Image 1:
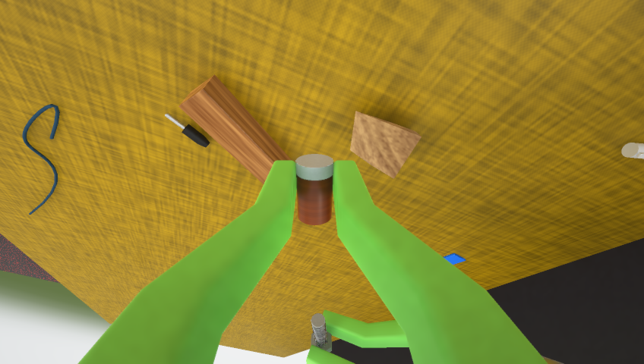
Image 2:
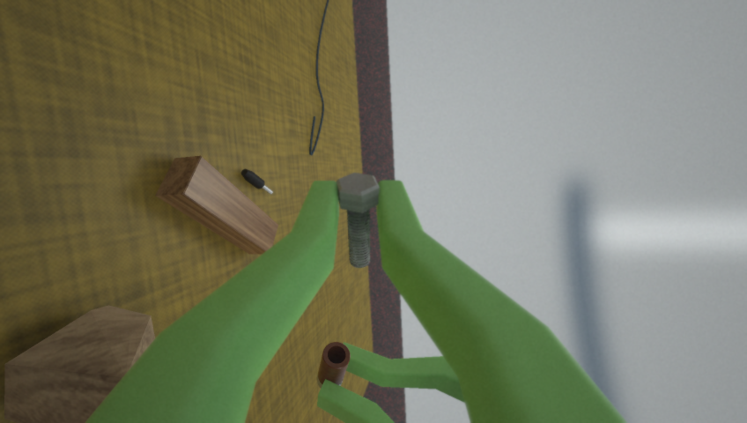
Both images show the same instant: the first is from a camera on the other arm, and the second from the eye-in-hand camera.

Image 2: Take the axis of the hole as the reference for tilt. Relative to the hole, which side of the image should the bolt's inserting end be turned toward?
Left
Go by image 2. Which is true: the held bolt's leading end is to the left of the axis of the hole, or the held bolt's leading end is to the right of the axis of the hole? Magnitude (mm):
left, 2 mm
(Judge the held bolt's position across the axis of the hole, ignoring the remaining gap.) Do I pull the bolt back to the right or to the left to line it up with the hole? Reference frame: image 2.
right
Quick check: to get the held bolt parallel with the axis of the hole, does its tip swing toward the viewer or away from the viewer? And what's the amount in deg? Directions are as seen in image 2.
toward, 2.4°
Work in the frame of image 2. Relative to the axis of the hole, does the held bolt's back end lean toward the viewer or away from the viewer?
toward
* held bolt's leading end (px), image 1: (318, 319)
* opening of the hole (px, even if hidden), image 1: (314, 215)
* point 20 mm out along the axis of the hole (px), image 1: (314, 252)
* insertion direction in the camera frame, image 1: [0.00, -0.90, -0.44]
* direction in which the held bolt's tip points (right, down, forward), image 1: [-0.08, -0.78, -0.62]
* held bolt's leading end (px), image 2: (359, 261)
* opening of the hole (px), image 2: (336, 354)
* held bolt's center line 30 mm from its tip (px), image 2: (357, 194)
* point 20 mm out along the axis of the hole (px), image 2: (343, 332)
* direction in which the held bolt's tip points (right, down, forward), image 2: [0.01, 0.82, 0.58]
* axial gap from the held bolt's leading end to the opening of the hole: 69 mm
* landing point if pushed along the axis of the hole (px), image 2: (332, 356)
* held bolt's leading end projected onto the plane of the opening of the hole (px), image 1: (319, 214)
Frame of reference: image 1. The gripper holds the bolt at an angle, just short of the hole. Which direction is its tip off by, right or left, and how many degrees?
Left, 4.4 degrees
